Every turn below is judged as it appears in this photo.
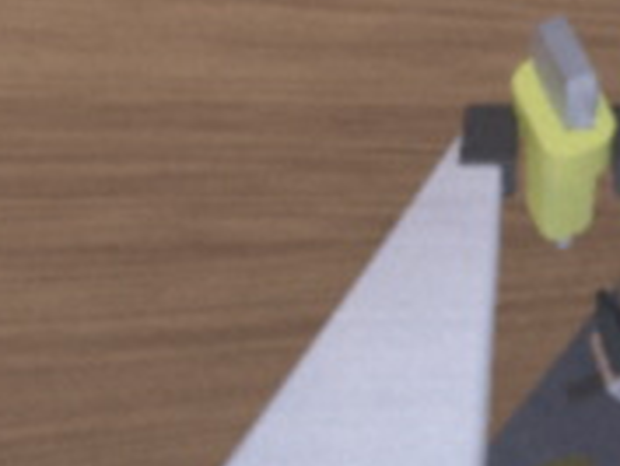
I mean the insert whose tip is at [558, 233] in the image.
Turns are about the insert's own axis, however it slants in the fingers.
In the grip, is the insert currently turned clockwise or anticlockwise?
anticlockwise
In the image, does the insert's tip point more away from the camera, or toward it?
away
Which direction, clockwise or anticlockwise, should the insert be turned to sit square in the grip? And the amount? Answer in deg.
clockwise, 24.3°
